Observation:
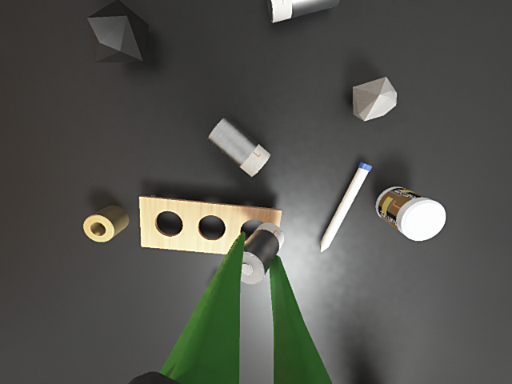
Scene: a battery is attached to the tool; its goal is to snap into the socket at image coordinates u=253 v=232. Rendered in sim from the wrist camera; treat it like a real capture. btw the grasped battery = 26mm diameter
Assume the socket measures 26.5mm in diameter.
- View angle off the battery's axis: 33 degrees
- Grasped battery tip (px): [270, 235]
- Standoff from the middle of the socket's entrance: 14 mm
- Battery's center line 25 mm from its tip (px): [259, 250]
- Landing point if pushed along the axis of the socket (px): [269, 228]
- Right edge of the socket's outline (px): [267, 231]

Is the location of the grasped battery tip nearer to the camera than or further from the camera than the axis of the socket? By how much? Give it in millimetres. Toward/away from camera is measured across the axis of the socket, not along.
3 mm nearer

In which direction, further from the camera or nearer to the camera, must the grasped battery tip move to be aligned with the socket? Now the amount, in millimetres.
3 mm further
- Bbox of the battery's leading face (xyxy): [256, 222, 284, 249]
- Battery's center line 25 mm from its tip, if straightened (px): [271, 251]
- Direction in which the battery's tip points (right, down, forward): [0.36, -0.27, 0.89]
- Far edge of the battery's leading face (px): [270, 248]
